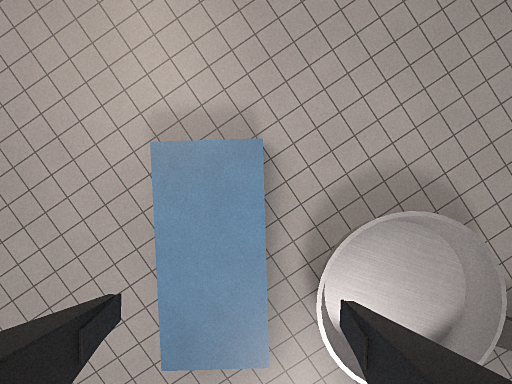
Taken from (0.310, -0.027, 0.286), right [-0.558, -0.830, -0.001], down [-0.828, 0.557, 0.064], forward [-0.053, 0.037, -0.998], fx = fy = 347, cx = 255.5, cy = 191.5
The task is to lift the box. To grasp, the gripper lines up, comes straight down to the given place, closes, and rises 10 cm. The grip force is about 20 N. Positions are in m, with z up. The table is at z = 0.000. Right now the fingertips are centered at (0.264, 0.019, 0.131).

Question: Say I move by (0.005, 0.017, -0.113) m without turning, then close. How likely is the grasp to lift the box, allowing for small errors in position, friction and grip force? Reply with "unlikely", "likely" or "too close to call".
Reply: likely
